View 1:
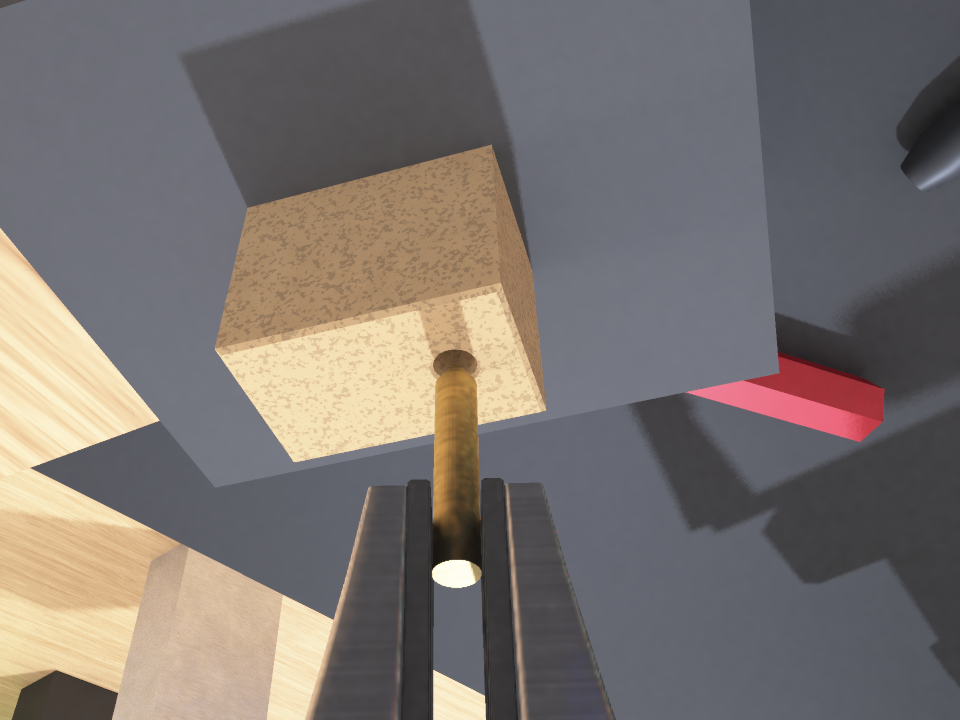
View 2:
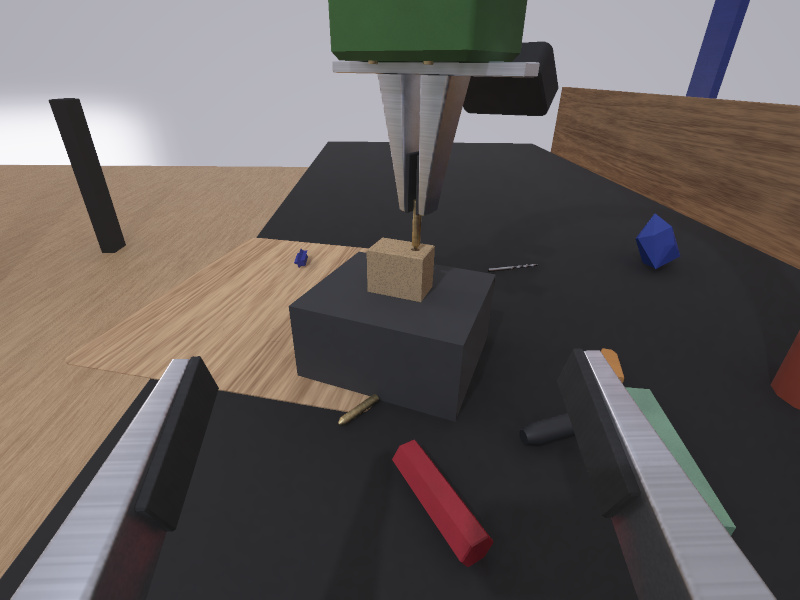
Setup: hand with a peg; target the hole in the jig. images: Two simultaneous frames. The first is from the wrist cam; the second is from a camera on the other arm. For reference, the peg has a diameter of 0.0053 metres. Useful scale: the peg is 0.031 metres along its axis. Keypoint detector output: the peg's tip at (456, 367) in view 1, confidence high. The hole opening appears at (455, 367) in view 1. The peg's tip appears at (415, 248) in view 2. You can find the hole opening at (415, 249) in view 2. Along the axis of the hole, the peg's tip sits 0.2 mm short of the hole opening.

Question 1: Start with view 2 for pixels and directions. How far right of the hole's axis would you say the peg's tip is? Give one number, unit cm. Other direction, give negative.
0.01

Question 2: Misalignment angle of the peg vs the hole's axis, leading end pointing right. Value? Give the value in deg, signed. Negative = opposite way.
-0.5

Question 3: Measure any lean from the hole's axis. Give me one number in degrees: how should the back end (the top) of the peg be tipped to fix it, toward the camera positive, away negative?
+1.5°
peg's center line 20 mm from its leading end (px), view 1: (456, 490)
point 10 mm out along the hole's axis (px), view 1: (455, 426)
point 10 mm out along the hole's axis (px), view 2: (416, 234)
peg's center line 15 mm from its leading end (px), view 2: (416, 226)
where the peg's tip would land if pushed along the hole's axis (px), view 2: (415, 249)
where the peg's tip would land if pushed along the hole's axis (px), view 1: (456, 366)

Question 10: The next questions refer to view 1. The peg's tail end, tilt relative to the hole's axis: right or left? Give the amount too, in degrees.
0.4 deg left

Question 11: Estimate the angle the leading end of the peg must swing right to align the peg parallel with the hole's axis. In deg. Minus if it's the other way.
-0.4
